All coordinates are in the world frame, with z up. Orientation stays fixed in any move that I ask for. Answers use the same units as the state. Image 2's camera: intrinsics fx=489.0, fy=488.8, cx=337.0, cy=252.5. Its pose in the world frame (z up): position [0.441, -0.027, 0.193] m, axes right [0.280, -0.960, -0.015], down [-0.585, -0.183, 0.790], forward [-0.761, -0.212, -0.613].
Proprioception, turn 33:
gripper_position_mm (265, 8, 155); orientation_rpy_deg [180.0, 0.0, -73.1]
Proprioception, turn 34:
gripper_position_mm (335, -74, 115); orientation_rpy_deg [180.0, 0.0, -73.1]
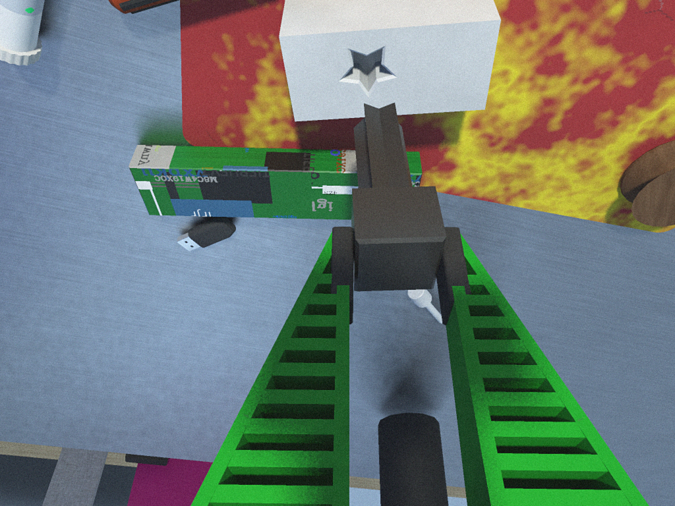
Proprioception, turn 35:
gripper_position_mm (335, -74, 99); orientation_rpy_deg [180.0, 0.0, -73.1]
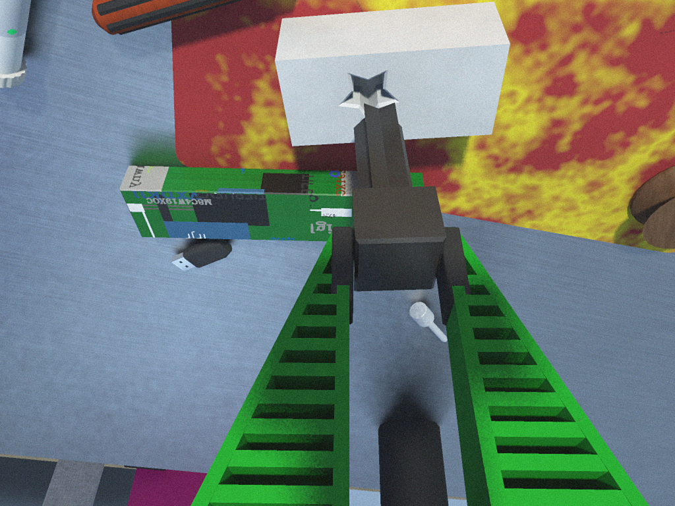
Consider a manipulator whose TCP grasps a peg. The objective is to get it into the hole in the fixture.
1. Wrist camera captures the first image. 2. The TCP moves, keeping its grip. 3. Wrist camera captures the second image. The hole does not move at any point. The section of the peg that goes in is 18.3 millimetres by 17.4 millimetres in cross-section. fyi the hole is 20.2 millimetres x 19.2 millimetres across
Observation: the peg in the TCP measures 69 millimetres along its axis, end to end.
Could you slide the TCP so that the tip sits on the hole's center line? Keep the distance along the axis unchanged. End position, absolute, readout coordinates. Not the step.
(338, -69, 99)

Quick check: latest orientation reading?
[180.0, 0.0, -73.1]

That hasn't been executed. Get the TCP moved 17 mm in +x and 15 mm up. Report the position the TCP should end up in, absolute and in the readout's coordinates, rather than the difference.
(352, -74, 114)

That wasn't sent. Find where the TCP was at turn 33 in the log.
(265, 8, 155)
